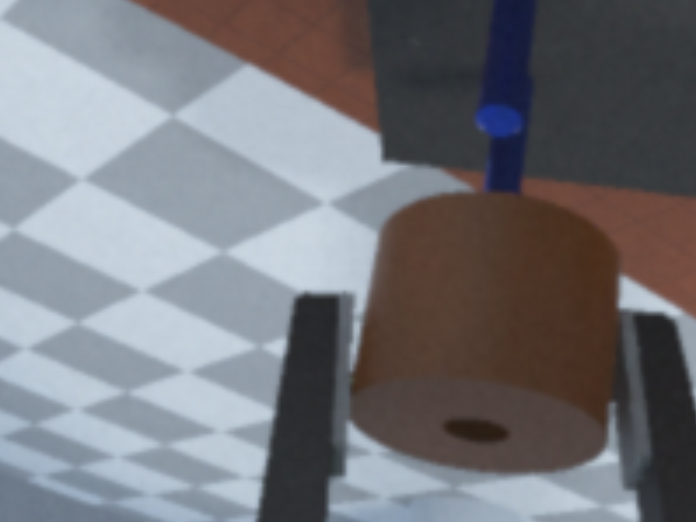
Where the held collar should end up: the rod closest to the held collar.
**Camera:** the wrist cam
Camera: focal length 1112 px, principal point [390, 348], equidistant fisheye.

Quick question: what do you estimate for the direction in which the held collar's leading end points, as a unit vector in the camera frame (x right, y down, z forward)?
[0.16, -0.90, 0.40]

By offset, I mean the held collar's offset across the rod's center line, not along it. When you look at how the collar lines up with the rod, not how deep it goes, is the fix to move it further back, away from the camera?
Yes

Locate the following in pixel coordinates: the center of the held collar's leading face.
[499, 256]

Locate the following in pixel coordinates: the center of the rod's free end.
[498, 127]

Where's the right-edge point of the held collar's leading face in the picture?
[620, 273]

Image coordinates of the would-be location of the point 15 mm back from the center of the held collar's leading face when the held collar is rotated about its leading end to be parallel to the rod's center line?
[483, 372]

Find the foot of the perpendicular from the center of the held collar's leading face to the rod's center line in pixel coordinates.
[479, 261]

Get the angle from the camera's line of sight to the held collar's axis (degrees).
61°

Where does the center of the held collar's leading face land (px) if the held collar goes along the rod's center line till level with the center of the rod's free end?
[517, 121]

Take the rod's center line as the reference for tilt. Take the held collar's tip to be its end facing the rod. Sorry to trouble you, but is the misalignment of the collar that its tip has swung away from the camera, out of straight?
No
